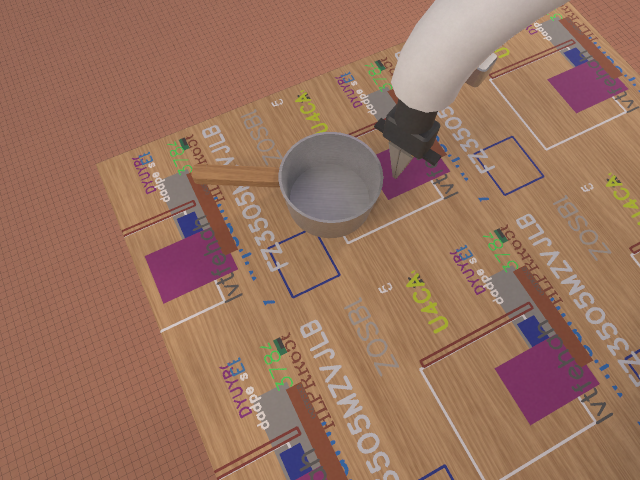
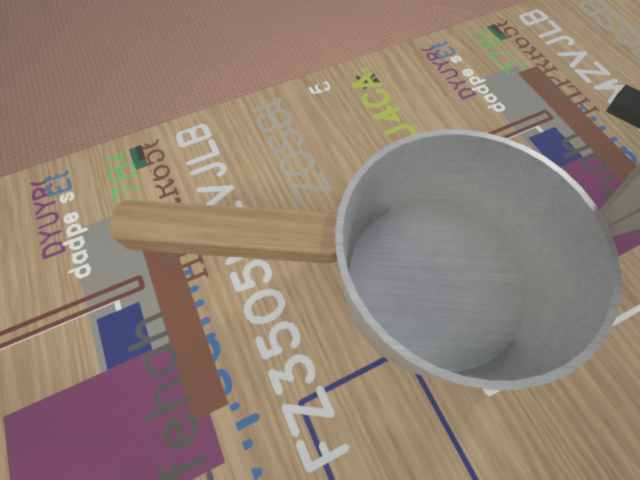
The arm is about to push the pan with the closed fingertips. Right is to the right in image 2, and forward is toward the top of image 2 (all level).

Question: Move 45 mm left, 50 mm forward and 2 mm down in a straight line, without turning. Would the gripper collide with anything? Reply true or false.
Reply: false
